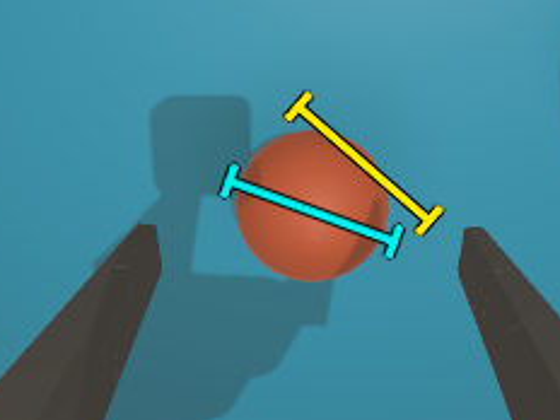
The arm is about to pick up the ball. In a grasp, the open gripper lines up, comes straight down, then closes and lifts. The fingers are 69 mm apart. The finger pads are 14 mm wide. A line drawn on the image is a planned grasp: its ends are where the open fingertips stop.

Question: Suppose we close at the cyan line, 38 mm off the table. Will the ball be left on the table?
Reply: No.
